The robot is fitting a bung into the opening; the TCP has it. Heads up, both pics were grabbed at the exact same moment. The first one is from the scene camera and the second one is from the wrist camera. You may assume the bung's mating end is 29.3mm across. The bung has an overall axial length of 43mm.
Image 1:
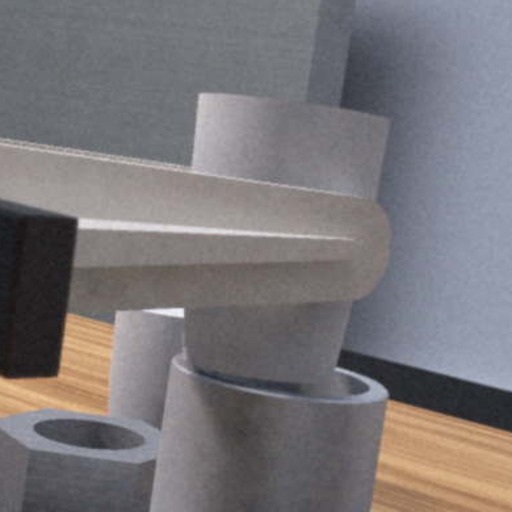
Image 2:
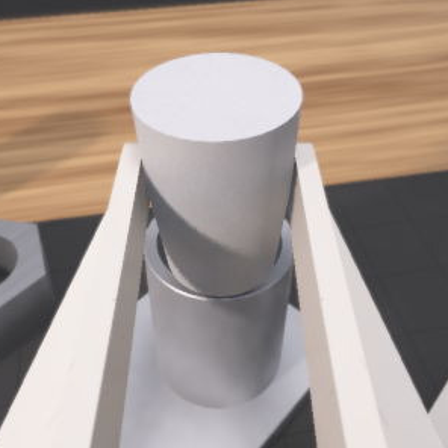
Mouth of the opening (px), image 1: (280,373)
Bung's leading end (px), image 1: (257,367)
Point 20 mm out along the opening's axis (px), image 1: (298,254)
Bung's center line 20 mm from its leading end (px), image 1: (274,245)
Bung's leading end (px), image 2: (221,254)
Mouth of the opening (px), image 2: (219,239)
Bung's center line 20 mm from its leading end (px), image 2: (219,187)
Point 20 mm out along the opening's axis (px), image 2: (220,174)
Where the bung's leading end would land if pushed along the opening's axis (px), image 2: (221,257)
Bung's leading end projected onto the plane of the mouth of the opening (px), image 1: (256,374)
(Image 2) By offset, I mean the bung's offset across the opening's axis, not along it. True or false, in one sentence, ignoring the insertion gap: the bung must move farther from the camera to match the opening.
True, it must move farther from the camera.
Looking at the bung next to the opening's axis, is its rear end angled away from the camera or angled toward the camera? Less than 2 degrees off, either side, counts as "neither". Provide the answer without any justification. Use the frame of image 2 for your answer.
neither
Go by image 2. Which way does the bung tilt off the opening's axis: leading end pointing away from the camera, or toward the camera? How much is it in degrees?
1 degree toward
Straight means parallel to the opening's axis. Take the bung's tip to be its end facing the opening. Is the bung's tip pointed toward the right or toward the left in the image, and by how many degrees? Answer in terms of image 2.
Toward the right, 2°
